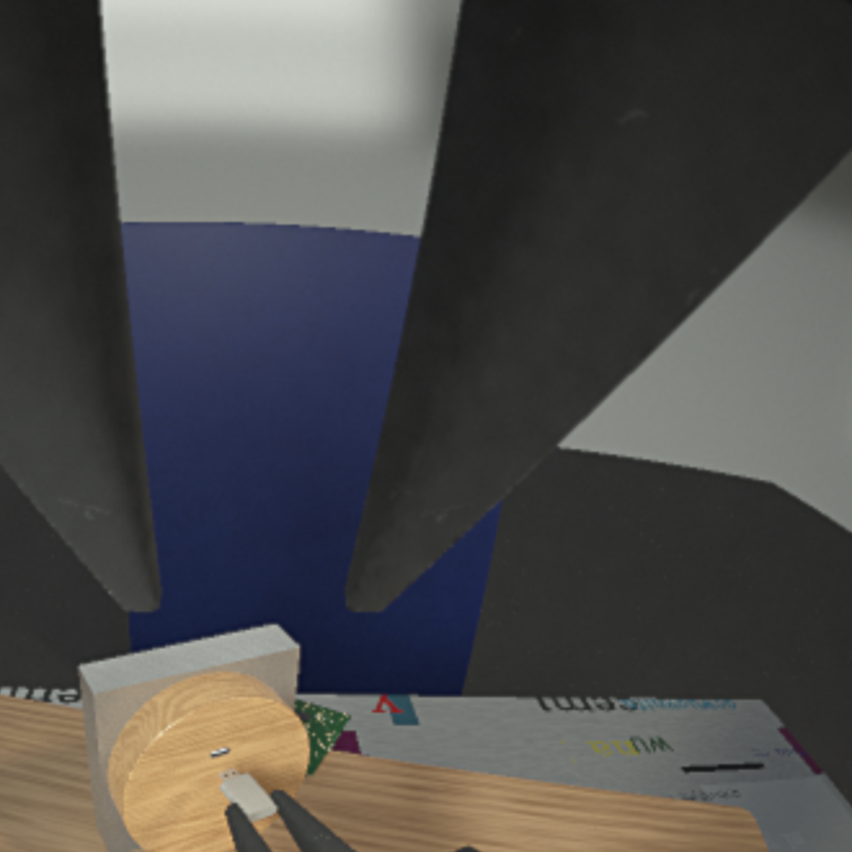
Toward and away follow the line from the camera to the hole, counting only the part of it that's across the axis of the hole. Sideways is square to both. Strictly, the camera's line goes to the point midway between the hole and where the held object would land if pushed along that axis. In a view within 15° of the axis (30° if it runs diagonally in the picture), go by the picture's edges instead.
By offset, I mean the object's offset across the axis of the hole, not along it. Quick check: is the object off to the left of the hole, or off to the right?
It's off to the left.

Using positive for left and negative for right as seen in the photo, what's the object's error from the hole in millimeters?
+2.6 mm

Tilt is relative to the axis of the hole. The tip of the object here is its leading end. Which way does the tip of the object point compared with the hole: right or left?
Left

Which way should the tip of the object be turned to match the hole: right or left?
Right

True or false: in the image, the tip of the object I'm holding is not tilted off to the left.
False
